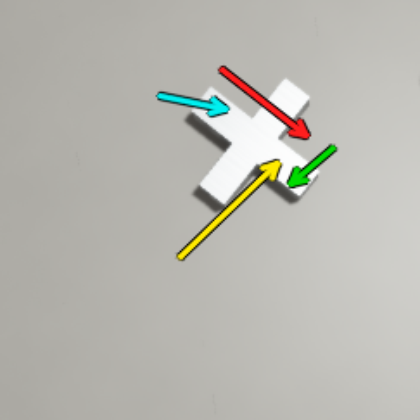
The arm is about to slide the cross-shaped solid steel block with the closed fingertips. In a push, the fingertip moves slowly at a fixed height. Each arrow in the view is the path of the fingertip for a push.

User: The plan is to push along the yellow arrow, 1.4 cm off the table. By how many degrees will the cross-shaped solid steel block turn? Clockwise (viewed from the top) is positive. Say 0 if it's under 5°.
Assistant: -28
